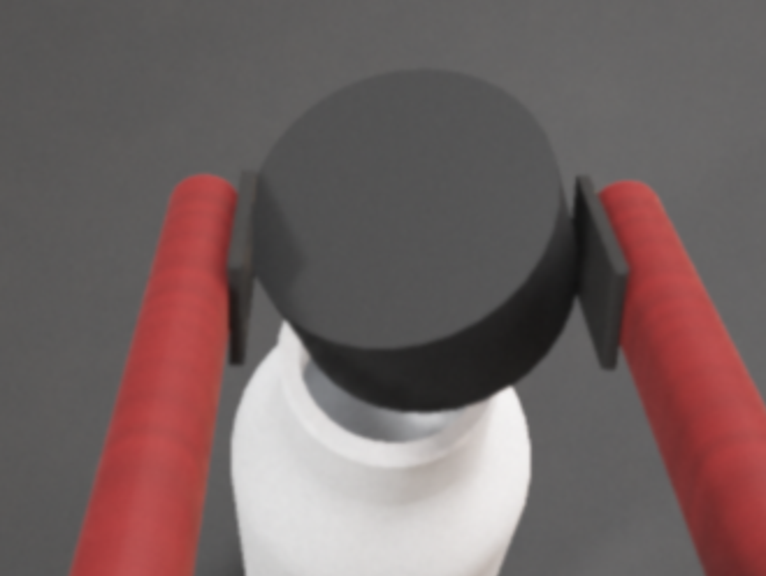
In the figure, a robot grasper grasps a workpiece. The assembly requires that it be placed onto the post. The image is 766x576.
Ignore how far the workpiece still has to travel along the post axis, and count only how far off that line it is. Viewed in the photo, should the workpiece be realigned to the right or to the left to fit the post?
Left

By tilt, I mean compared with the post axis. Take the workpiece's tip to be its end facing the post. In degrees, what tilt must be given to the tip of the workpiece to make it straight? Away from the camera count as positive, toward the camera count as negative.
-3°

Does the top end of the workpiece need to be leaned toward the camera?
No

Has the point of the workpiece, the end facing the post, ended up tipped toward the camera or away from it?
Away from it

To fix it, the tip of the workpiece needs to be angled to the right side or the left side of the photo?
It needs to be angled to the left side.

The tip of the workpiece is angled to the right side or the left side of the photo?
It is angled to the right side.

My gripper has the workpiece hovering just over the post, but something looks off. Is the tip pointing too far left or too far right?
Too far right.

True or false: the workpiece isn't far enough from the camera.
False

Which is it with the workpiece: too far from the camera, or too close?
Too far from the camera, 3.6 mm.

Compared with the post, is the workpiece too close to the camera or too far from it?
Too far
